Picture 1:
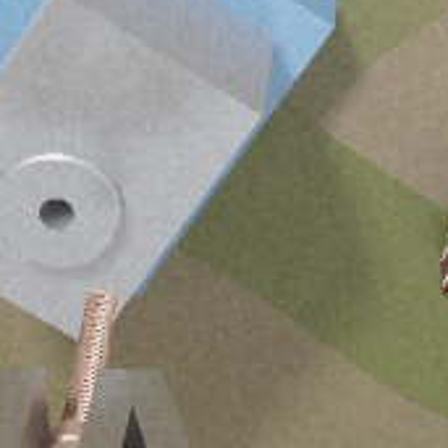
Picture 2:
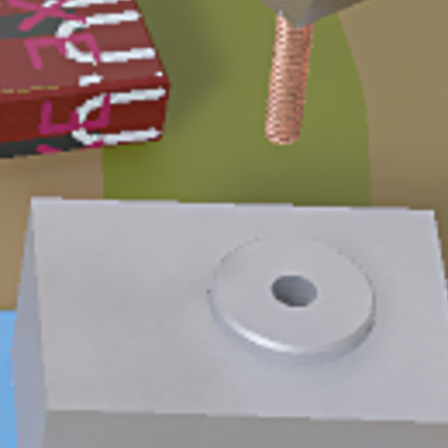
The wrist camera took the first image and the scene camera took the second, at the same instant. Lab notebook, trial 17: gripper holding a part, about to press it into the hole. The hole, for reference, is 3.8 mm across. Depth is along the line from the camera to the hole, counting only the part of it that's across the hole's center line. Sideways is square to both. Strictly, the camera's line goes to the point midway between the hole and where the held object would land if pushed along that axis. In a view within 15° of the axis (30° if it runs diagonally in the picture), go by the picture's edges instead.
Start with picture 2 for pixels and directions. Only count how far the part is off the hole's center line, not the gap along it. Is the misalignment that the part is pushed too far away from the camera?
Yes
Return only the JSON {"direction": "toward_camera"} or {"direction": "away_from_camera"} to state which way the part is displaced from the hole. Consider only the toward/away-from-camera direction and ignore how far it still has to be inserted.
{"direction": "away_from_camera"}
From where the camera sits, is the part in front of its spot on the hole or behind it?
behind
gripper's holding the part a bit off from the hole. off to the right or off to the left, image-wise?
to the left
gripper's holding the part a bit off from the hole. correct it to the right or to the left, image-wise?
to the right
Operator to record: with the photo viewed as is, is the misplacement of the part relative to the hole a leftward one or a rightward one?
Leftward
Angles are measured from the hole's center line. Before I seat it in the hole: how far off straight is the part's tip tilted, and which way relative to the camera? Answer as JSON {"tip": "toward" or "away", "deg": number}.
{"tip": "toward", "deg": 3}
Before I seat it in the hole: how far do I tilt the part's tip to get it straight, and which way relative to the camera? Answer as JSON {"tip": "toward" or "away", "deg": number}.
{"tip": "away", "deg": 3}
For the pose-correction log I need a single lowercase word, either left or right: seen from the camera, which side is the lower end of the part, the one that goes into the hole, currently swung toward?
right
